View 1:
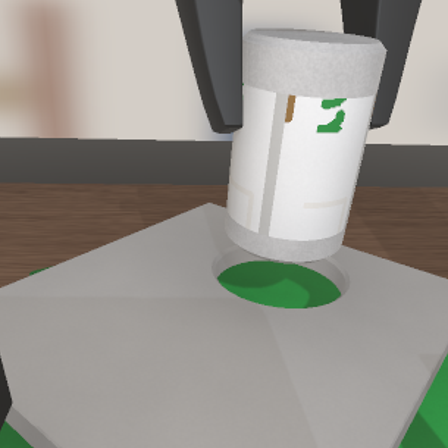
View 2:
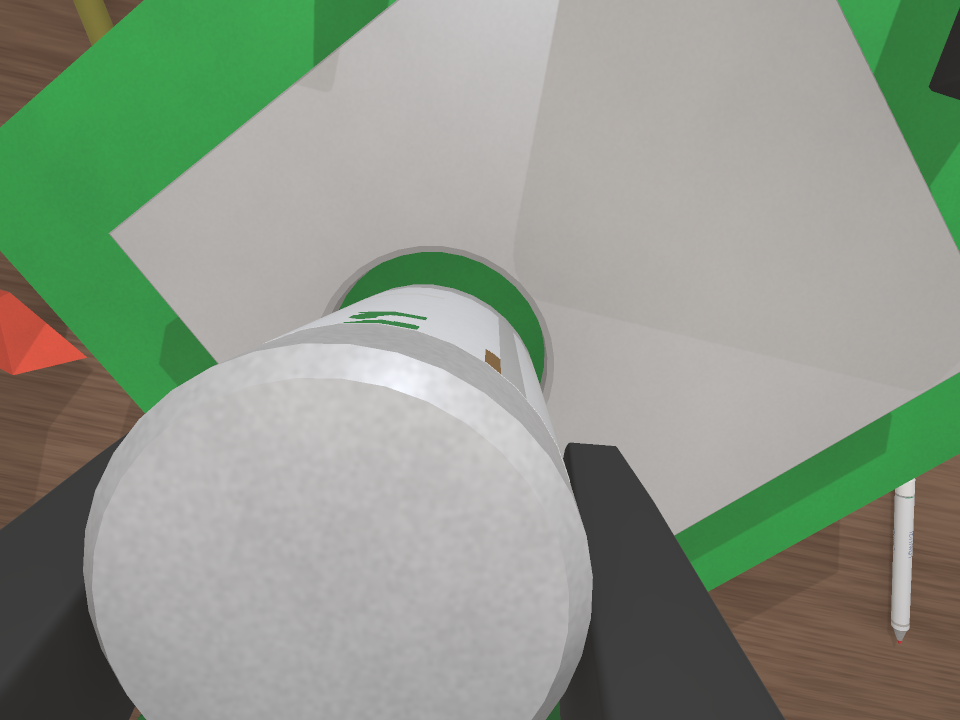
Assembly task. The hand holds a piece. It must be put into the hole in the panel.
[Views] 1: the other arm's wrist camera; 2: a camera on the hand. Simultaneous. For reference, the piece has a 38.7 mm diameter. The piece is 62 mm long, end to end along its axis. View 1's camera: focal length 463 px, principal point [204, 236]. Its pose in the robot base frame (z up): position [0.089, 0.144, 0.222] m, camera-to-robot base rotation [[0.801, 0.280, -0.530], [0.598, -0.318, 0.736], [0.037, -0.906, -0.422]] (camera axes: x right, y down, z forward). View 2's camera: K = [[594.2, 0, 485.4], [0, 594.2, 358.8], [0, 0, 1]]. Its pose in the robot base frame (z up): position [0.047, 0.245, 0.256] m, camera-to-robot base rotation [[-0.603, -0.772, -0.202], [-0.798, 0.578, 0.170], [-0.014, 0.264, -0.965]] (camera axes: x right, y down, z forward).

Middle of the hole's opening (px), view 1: [279, 270]
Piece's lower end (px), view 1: [282, 236]
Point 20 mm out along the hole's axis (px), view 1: [286, 216]
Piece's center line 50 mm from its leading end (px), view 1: [306, 81]
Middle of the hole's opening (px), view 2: [433, 367]
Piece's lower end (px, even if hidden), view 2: [426, 394]
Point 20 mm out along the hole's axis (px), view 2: [421, 402]
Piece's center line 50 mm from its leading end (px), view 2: [365, 530]
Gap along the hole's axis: 12.3 mm
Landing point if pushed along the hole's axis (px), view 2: [433, 374]
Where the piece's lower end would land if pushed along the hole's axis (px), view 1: [278, 268]

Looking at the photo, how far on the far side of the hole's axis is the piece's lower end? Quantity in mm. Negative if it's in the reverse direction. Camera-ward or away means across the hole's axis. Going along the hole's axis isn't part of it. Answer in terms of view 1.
1.2

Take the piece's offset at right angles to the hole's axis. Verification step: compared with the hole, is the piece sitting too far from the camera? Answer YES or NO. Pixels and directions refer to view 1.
YES

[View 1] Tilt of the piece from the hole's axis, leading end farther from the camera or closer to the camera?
Farther

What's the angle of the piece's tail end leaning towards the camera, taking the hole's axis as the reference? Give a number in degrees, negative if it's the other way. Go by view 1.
4

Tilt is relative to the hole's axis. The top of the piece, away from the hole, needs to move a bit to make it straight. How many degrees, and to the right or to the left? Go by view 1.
2° to the left

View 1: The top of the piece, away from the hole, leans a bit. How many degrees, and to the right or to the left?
2° to the right

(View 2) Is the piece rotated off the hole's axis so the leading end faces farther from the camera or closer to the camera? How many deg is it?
Farther, 4°

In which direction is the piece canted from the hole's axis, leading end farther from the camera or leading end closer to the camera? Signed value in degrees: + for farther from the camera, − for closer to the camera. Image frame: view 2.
4
